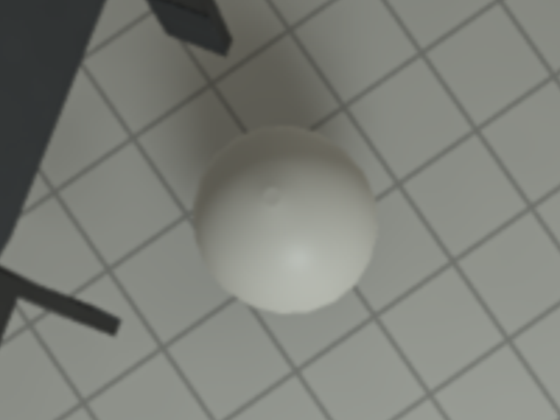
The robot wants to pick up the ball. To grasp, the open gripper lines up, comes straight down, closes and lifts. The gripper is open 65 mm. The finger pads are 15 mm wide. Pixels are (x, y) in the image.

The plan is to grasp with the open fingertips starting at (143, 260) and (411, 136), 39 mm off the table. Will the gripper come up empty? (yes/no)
yes
